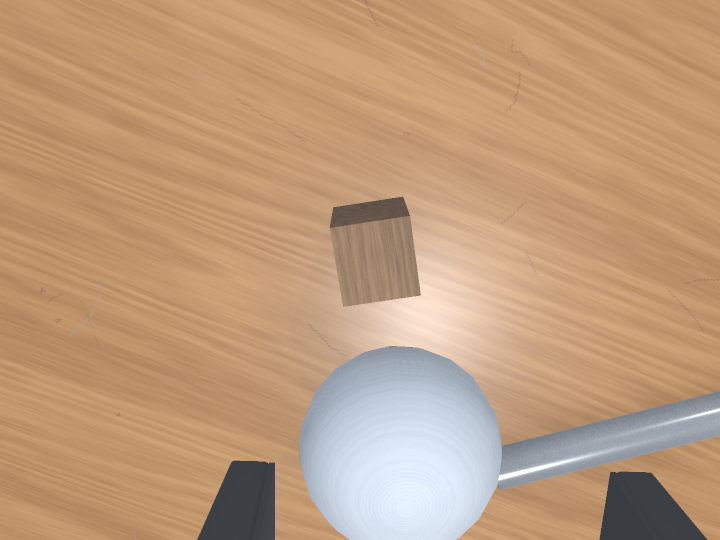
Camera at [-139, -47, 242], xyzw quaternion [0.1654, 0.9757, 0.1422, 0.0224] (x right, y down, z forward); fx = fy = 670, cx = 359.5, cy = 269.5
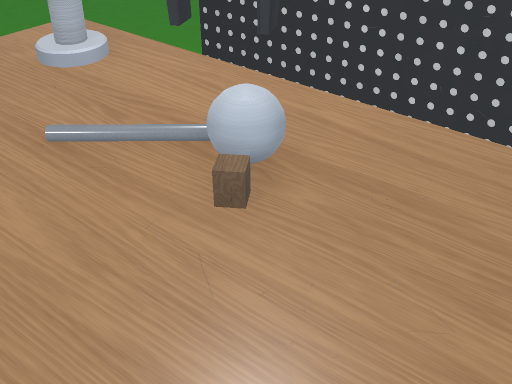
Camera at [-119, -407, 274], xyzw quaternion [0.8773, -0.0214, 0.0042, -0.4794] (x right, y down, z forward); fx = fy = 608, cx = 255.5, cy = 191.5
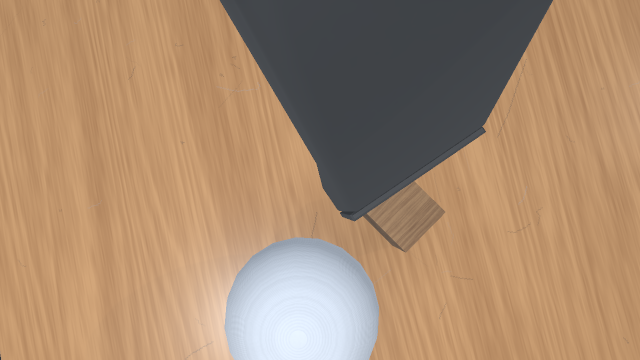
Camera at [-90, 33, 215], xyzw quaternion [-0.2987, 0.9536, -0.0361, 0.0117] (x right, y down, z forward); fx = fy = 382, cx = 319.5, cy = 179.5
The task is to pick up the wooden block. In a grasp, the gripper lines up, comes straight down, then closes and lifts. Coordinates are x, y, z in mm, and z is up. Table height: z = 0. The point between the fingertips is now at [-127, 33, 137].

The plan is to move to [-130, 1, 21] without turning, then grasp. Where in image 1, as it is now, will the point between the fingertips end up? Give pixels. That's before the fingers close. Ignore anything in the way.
[379, 217]

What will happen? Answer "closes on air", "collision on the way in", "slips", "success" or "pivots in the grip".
success
